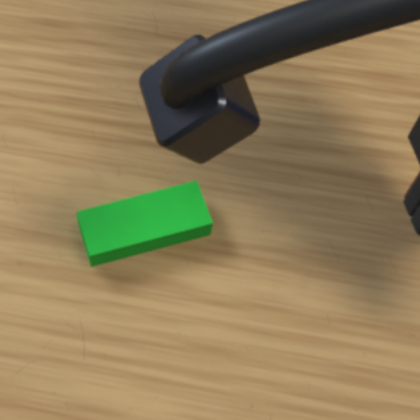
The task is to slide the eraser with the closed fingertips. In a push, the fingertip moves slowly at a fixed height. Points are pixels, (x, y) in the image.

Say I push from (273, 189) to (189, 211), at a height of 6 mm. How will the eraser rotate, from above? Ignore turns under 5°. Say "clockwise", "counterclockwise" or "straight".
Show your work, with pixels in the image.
In the image, it goes mostly left.
The center of mass is at (144, 223).
The push's line passes through the center of mass.
Pushing left, through the center of mass, slides it with almost no turn.
Answer: straight
